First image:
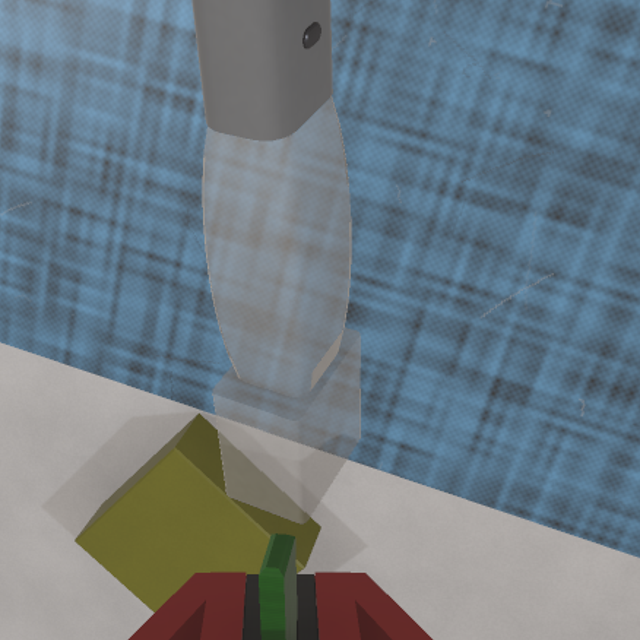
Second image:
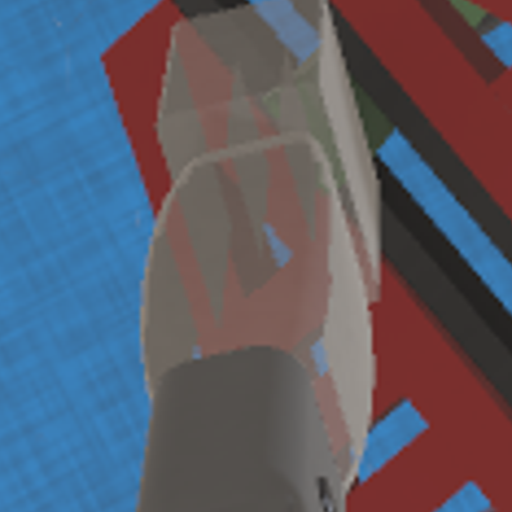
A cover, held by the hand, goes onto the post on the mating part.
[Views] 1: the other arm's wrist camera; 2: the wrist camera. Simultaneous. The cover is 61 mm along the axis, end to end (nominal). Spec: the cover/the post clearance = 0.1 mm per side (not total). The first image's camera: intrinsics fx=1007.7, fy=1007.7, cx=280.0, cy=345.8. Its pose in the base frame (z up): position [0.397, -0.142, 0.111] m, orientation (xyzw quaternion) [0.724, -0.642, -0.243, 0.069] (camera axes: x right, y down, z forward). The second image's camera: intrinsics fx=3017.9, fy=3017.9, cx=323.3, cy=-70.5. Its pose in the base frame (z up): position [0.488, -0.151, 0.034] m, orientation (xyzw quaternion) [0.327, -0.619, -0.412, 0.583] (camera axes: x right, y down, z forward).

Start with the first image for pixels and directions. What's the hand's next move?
Swing the cover's back end 15 degrees away from the camera, pivoting on its leading end. Twist it 19 degrees counterclockwise, as seen from its back end. Shift the cover 1.7 mm left and 2.2 mm towards the camera. Then guide it straight on.
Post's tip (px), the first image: (277, 550)
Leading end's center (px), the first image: (295, 466)
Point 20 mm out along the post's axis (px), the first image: (269, 328)
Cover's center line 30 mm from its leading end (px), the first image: (272, 135)
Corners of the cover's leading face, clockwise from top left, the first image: (286, 411), (363, 437), (304, 528), (224, 497)
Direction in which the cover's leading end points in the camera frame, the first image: [0.06, 0.76, 0.65]
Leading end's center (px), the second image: (277, 107)
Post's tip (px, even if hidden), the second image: (309, 139)
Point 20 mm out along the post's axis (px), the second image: (224, 231)
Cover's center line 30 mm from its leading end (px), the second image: (251, 425)
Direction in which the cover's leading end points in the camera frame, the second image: [0.02, -0.33, 0.94]
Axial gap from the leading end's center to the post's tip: 6.6 mm
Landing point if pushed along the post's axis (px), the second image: (302, 82)
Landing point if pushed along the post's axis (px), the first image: (297, 533)
